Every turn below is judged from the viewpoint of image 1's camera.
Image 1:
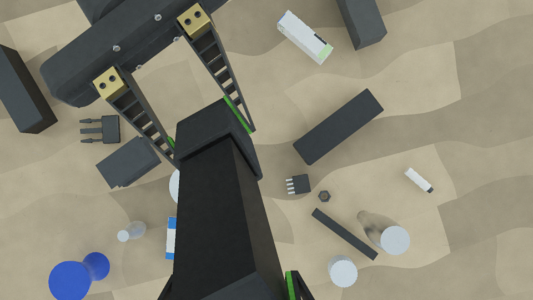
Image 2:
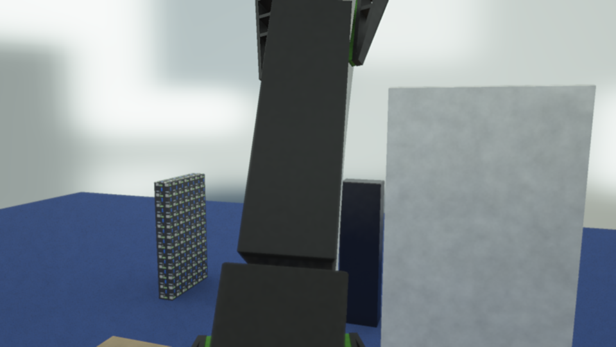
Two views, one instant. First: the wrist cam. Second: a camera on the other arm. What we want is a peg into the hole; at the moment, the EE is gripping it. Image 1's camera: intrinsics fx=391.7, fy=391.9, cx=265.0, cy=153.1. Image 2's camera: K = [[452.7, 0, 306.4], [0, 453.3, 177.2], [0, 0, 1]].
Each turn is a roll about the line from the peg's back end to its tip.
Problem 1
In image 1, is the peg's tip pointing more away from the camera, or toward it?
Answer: away
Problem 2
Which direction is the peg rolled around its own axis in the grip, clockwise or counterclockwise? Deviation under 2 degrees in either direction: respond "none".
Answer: counterclockwise
